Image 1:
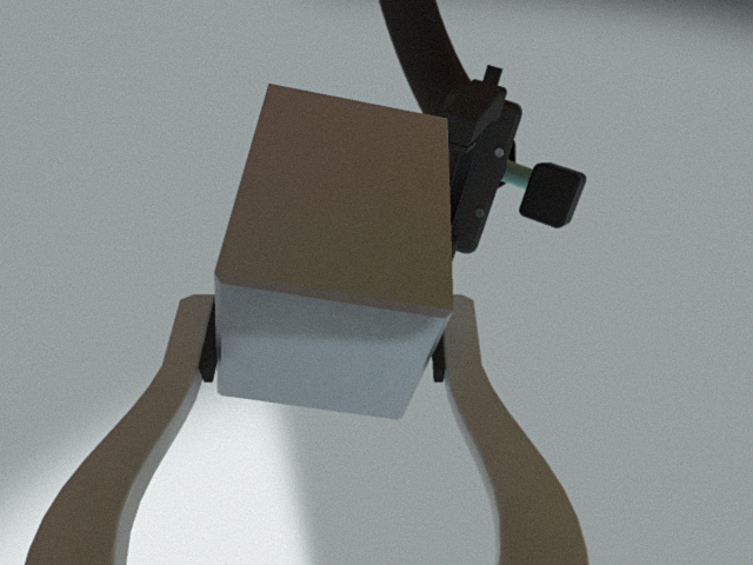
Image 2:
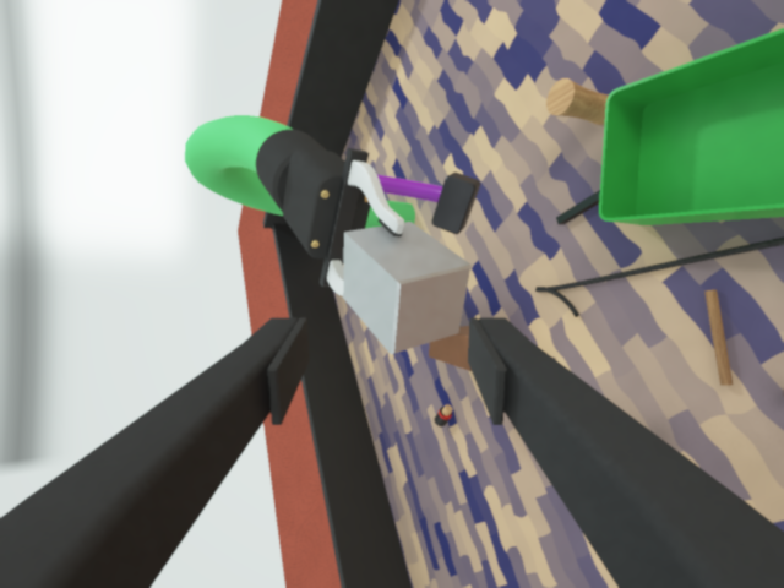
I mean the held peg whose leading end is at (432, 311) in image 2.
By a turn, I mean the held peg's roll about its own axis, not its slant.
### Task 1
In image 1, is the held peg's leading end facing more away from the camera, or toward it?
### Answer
Away

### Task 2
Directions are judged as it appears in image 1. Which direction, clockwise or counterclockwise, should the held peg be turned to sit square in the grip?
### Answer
Counterclockwise
